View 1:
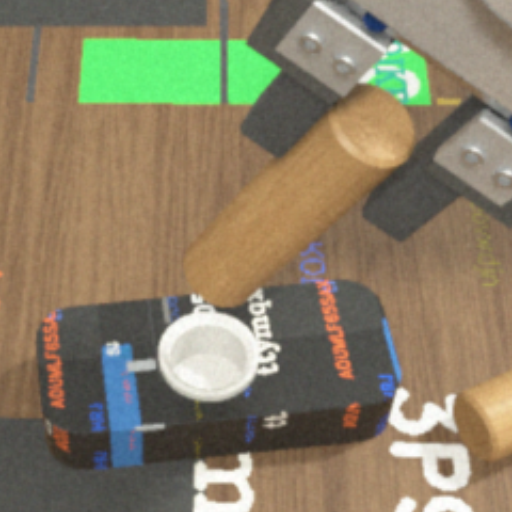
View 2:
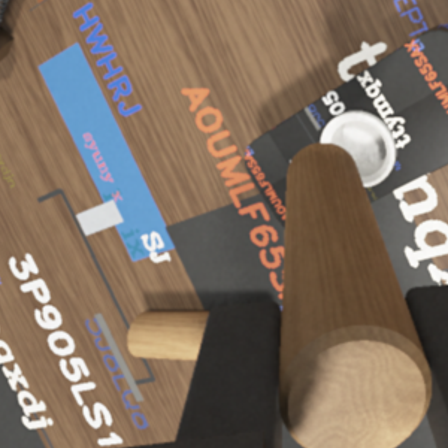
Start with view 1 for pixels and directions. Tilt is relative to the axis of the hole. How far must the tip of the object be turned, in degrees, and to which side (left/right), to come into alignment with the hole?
23.3 degrees, right
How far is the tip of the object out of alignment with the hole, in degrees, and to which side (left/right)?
23.3 degrees, left
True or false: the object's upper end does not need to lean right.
true
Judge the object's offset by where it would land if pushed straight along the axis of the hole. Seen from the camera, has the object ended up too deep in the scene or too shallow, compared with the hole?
Too deep
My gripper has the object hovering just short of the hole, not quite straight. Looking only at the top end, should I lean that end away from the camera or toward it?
Away from the camera.
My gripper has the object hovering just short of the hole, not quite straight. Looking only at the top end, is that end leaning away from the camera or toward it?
Toward the camera.
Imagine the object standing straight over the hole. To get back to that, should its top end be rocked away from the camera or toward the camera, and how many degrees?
Away from the camera, 8.8 degrees.
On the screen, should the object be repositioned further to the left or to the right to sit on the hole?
It should be repositioned further to the left.
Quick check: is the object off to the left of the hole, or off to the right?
It's off to the right.
